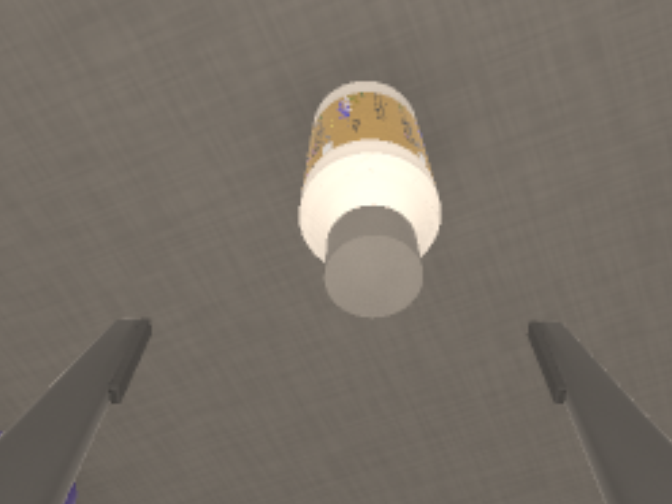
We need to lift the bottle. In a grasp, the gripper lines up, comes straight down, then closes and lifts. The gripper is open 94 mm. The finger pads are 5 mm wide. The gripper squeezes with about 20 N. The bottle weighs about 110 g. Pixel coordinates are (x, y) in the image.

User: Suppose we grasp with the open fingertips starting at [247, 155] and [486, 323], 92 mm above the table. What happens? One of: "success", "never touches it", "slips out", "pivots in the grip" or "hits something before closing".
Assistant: success
